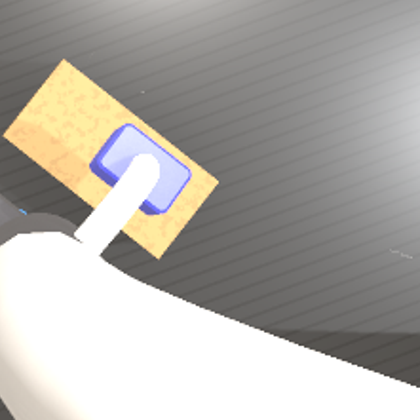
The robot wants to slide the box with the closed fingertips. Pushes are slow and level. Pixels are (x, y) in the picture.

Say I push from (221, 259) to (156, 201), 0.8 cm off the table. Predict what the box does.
It slides along with almost no turn.
